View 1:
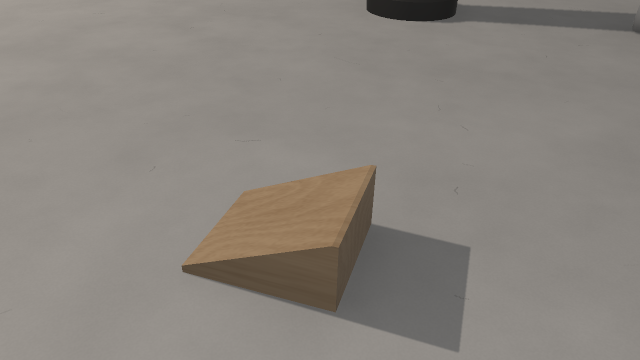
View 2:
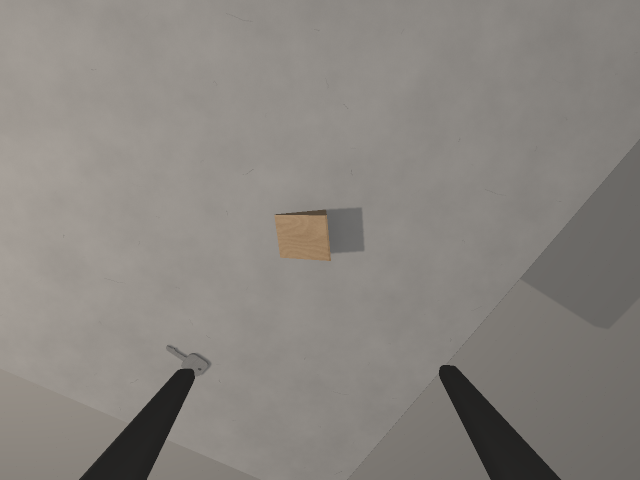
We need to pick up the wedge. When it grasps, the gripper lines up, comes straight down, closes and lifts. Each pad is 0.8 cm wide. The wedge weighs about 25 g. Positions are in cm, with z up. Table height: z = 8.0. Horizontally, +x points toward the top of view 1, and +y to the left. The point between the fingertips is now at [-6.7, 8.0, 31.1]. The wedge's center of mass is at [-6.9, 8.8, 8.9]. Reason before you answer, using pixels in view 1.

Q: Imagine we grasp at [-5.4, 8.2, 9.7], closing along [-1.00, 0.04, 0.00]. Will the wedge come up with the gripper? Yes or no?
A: Open fingertips: [312, 294] and [323, 127]
Their height above the table: 1.7 cm
Way in: clear.
The fingers overlap it by 1.0 cm from their tips.
Width at the pads: 4.9 cm
Once gripped, the pads press on it about 10° from head-on.
Weight: about 25 g
Center of mass: [301, 230], 0.8 cm horizontally from the middle of where it's gripped
The pads can hold that.
Answer: Yes
